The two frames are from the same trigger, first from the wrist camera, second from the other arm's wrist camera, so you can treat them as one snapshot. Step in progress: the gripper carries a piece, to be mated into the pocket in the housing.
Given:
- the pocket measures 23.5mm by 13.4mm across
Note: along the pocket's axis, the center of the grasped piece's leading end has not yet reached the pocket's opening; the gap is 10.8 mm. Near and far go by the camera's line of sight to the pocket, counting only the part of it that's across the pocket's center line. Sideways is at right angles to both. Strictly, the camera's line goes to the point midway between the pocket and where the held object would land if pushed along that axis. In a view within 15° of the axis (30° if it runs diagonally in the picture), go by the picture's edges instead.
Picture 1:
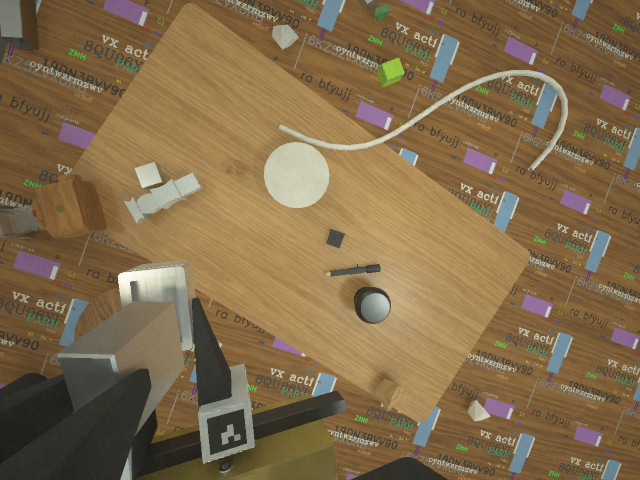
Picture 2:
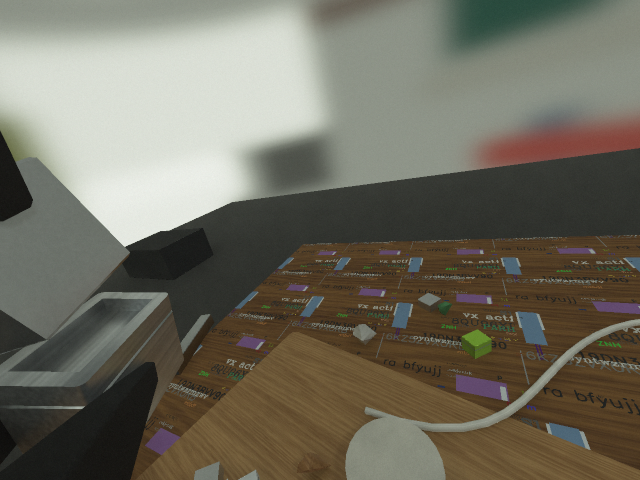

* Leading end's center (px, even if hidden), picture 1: x=160, y=334
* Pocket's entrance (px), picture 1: x=156, y=312
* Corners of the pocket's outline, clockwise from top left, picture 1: x=129, y=281, x=175, y=276, x=182, y=342, x=138, y=350
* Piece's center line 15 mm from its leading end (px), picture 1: x=125, y=369
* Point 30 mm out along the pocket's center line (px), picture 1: x=126, y=350
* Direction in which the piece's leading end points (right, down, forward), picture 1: [0.04, -0.27, 0.96]
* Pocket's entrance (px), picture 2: x=93, y=328
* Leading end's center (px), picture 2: x=74, y=298
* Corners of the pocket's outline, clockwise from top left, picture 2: x=8, y=371, x=102, y=298, x=152, y=298, x=79, y=372
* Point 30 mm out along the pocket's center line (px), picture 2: x=41, y=197
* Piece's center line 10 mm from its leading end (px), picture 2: x=26, y=261
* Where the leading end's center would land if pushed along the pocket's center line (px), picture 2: x=91, y=341
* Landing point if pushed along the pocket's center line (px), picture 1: x=167, y=322
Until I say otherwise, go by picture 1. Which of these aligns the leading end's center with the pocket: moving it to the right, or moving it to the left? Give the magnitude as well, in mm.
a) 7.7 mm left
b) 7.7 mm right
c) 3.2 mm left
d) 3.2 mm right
c
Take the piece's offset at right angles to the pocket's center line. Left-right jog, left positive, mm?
3.2 mm
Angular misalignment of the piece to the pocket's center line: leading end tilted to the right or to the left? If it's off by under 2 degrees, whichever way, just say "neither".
Right
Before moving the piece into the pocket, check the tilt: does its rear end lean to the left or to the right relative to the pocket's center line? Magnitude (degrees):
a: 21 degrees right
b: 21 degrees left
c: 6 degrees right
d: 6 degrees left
b
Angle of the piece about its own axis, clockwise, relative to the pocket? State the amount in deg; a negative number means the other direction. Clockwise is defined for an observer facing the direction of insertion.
2
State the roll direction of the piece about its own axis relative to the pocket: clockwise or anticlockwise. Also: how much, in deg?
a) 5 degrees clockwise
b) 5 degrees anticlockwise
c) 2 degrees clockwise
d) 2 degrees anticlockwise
c
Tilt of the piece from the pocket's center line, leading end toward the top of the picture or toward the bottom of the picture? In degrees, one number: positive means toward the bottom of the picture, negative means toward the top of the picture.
-13
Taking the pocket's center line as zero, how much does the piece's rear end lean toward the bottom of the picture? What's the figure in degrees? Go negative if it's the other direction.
13
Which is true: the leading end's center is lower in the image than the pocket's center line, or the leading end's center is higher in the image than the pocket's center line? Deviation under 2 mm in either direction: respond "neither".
Lower
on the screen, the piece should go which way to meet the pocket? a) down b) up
b
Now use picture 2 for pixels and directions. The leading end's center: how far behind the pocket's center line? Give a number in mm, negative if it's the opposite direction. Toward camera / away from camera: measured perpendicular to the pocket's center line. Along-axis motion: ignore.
-4.8
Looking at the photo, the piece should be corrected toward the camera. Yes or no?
No
